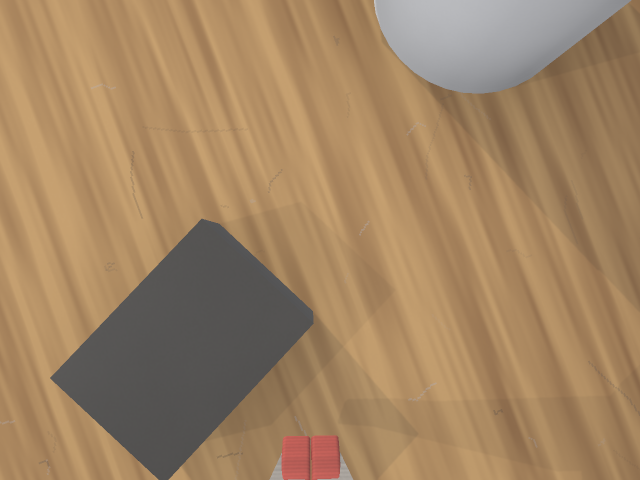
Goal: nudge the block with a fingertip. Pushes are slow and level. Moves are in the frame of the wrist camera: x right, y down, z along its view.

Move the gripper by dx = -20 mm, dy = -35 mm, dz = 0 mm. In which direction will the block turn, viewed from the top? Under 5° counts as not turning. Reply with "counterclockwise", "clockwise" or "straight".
counterclockwise

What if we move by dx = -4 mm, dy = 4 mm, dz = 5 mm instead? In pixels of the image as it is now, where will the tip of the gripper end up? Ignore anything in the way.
(297, 449)

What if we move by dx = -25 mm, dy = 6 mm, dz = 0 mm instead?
(225, 464)
